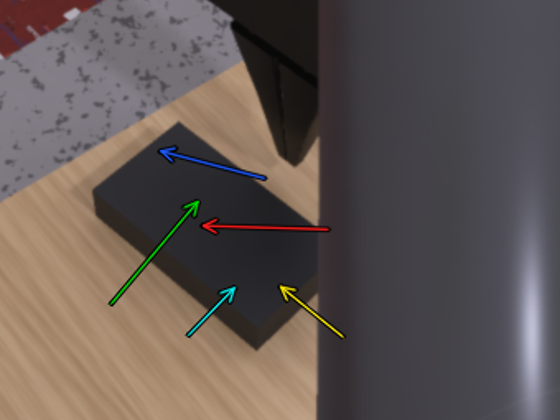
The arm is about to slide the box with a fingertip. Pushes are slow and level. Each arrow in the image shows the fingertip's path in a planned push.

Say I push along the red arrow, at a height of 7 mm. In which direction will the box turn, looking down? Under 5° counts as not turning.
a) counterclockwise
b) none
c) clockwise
b
